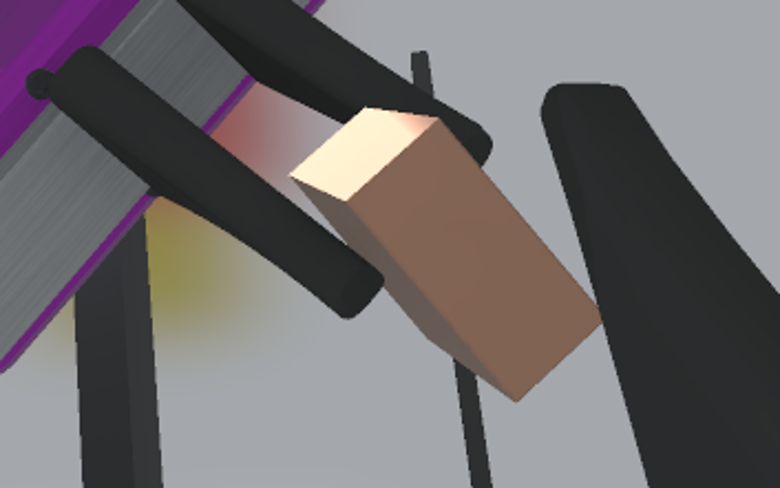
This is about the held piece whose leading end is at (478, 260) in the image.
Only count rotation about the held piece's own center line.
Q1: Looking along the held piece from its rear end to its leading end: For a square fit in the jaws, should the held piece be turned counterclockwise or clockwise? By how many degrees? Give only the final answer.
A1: 8.4° clockwise
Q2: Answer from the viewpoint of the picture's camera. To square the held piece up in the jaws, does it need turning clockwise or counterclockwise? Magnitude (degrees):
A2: 8.4° counterclockwise
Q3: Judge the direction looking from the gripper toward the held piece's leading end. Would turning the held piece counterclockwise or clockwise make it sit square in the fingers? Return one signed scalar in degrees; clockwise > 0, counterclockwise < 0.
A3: 8.4
